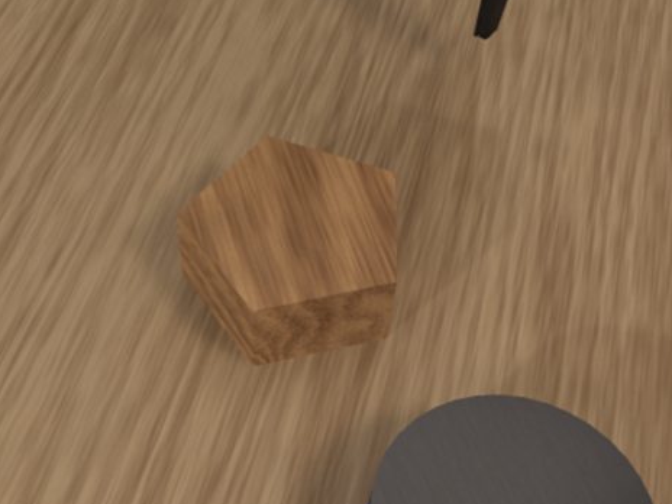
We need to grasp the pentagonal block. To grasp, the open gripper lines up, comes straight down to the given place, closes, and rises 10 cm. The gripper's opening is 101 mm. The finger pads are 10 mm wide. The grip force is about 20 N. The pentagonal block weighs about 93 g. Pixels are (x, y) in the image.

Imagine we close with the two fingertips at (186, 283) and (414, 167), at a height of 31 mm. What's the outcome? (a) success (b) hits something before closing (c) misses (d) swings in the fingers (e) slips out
a
